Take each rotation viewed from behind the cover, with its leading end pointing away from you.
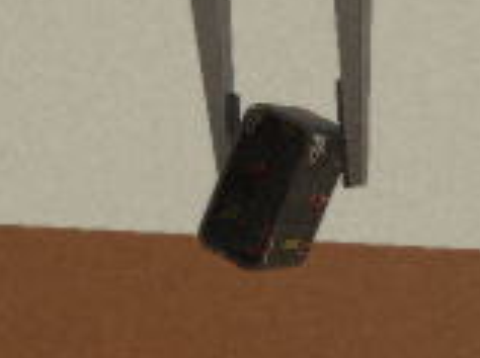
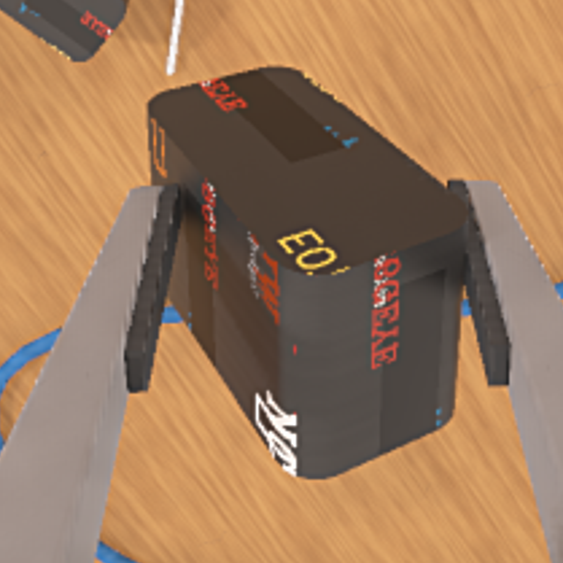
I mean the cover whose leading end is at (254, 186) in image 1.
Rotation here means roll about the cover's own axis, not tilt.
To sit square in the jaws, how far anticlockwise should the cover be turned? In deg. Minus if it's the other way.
-29.0
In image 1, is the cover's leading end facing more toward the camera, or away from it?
toward
